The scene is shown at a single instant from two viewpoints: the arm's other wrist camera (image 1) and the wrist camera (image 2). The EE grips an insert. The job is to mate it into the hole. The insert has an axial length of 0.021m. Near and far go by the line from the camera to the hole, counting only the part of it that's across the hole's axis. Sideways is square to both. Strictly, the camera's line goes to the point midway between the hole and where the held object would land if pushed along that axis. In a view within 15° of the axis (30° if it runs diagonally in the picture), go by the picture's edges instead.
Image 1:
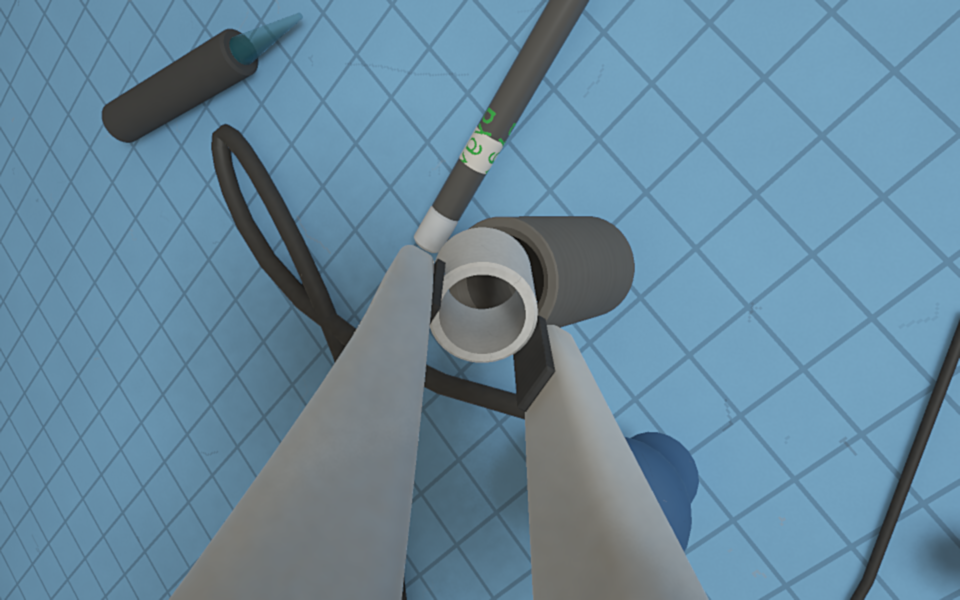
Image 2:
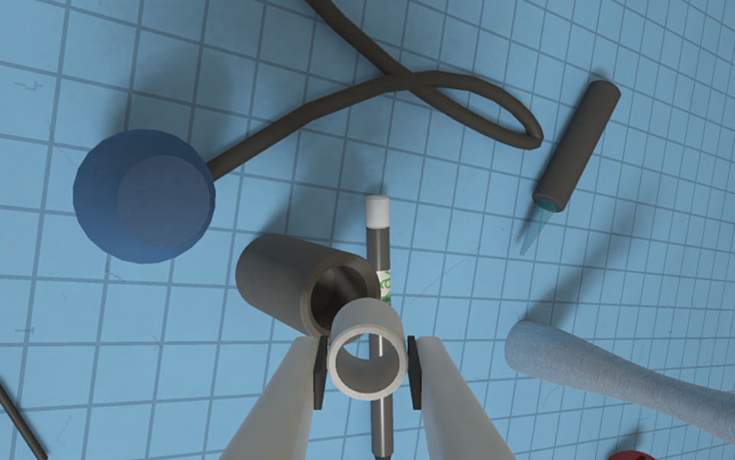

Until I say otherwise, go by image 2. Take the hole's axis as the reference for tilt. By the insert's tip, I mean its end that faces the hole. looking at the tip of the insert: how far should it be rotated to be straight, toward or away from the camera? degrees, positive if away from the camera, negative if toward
-29°
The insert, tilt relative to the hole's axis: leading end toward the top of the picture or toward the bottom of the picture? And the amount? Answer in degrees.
Up, 18°
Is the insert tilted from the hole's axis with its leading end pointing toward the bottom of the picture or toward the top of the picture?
Up
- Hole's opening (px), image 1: [500, 279]
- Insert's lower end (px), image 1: [482, 274]
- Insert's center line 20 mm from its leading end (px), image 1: [482, 312]
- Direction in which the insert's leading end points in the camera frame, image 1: [0.00, -0.39, 0.92]
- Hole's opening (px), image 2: [343, 300]
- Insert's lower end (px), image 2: [367, 332]
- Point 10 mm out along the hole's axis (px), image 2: [361, 307]
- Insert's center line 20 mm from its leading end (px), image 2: [367, 361]
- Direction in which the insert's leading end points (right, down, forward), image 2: [0.00, -0.20, 0.98]
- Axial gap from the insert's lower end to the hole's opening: 17 mm
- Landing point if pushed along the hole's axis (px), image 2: [335, 318]
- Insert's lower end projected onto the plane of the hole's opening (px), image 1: [520, 269]
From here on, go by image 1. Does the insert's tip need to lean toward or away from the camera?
It needs to lean toward the camera.
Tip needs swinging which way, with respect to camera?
Toward the camera.
